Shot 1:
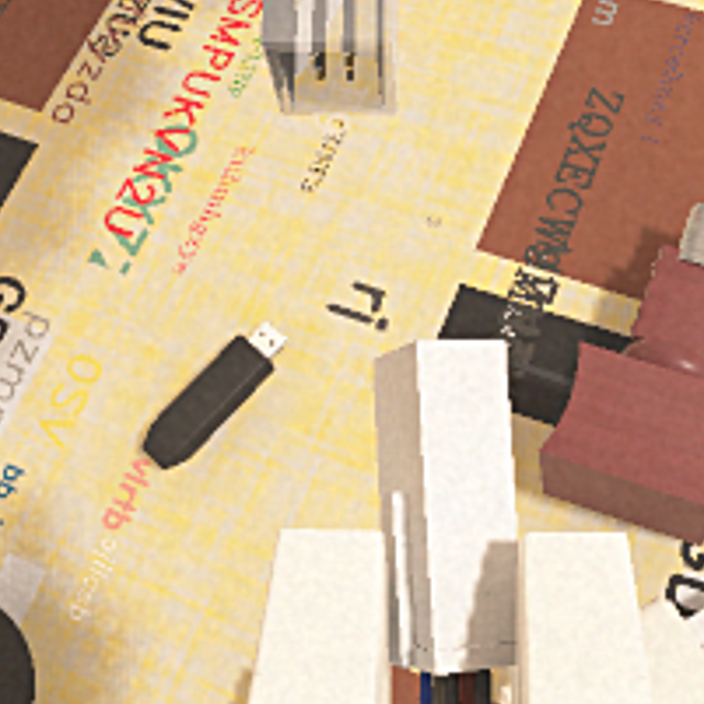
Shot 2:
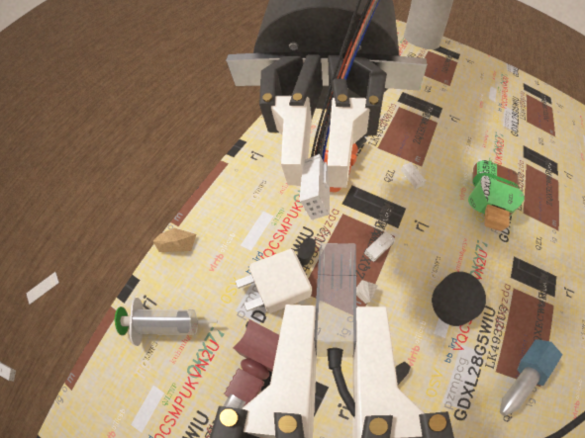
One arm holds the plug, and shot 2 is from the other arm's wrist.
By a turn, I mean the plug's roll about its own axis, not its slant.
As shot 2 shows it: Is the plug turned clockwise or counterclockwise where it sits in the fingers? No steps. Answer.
counterclockwise
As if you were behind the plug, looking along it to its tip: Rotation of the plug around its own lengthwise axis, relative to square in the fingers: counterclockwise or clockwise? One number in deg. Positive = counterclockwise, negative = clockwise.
-23
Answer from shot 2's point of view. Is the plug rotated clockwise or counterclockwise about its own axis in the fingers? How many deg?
23 degrees counterclockwise
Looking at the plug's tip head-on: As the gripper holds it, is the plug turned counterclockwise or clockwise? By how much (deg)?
23 degrees counterclockwise
